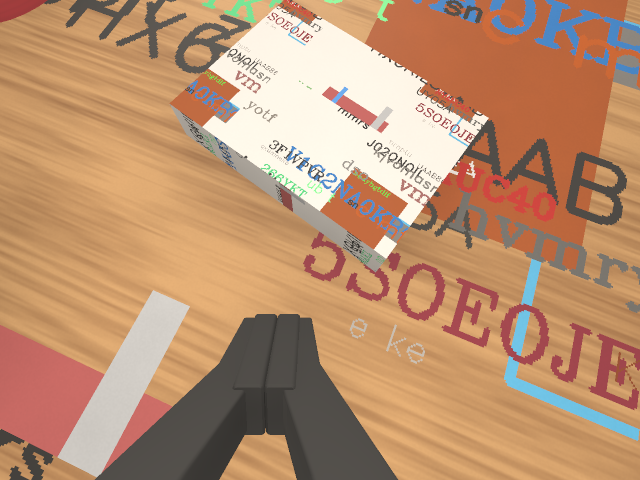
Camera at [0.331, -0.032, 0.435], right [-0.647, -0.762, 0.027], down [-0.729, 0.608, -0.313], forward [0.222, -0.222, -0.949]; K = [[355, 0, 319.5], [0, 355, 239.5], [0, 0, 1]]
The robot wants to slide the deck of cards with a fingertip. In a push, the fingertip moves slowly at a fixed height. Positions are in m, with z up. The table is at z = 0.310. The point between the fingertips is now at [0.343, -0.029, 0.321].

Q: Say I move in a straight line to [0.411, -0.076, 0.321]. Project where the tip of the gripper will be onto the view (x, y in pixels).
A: [263, 111]

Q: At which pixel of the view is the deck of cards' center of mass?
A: [328, 126]

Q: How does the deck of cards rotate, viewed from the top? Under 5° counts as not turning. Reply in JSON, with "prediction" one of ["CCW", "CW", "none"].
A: {"prediction": "CW"}
